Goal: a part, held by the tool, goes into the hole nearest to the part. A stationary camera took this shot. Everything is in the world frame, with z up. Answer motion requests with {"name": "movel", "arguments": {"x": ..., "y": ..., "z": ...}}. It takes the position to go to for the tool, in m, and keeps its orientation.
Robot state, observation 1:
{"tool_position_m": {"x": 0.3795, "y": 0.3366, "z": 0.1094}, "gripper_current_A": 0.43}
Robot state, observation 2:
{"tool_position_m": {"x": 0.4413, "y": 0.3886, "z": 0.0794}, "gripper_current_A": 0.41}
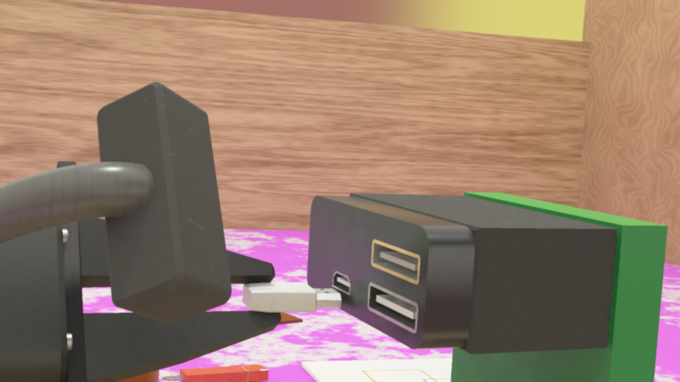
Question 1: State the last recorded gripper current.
0.41 A
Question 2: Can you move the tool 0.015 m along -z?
{"name": "movel", "arguments": {"x": 0.4413, "y": 0.3886, "z": 0.0644}}
